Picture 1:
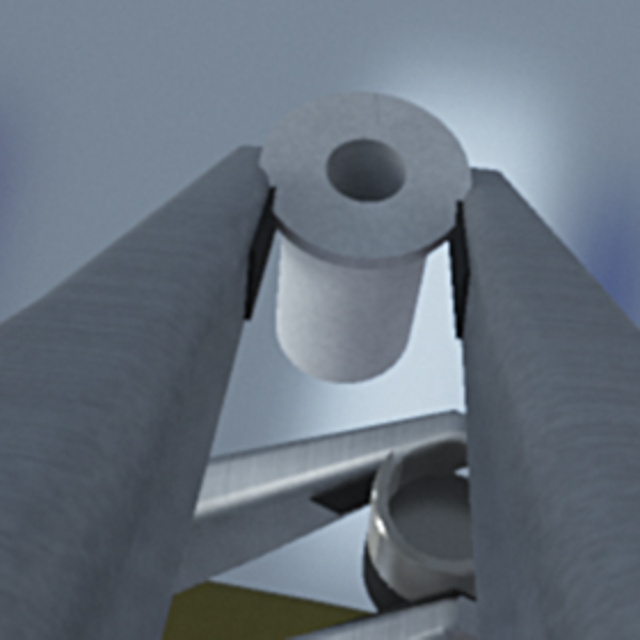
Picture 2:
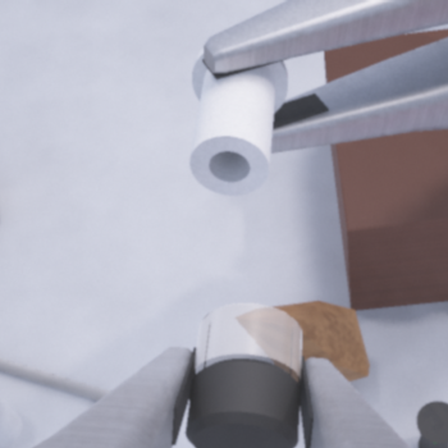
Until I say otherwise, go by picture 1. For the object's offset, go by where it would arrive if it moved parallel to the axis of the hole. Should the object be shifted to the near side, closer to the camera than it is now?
Yes
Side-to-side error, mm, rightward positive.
-16.8 mm
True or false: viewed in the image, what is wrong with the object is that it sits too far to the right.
False
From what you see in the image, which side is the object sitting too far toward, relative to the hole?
The left
